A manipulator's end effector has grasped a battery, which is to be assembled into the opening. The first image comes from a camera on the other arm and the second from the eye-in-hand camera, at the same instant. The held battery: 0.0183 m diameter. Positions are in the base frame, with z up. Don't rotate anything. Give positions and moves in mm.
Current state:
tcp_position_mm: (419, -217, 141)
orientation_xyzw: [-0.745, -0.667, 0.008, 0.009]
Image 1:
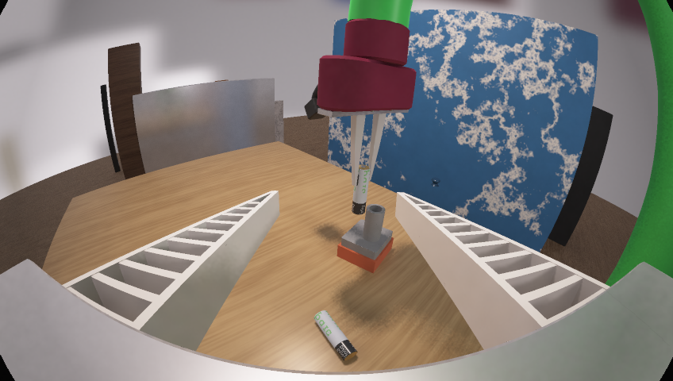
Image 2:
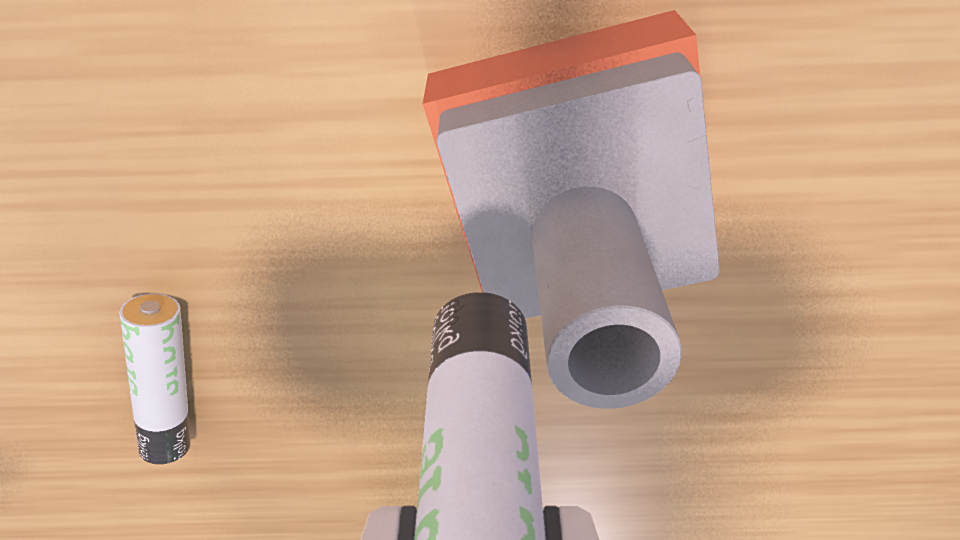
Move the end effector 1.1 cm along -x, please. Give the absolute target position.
(408, -217, 141)
